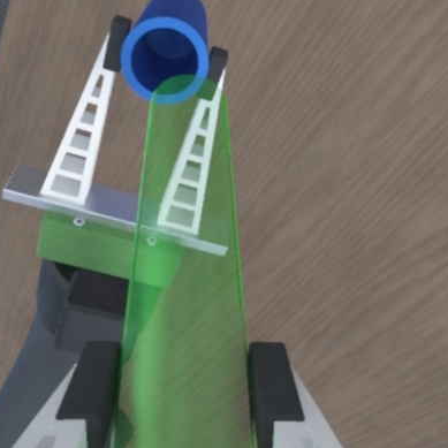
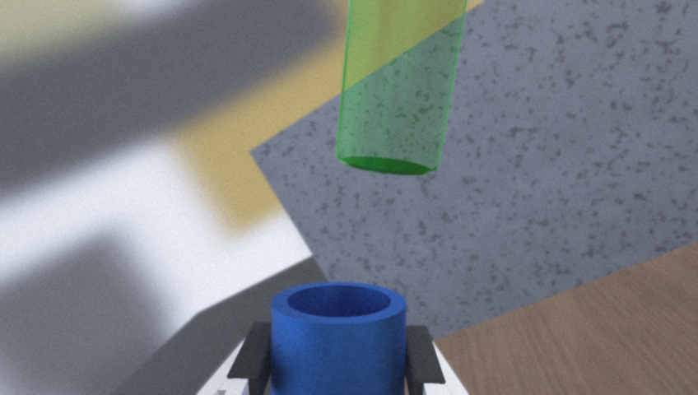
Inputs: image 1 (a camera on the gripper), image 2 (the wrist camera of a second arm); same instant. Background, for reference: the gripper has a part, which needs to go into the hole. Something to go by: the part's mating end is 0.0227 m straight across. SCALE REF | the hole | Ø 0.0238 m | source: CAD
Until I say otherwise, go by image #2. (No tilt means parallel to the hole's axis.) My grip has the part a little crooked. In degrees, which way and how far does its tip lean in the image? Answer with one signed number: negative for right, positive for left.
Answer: 6°

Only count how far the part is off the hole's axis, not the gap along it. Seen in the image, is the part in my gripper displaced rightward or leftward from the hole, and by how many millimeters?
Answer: Rightward, 10.2 mm

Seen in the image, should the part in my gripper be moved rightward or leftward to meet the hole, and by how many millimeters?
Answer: Leftward, 10.2 mm

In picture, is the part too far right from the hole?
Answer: Yes

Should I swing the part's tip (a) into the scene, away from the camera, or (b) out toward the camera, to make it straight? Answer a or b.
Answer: b

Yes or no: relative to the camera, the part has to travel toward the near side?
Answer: No
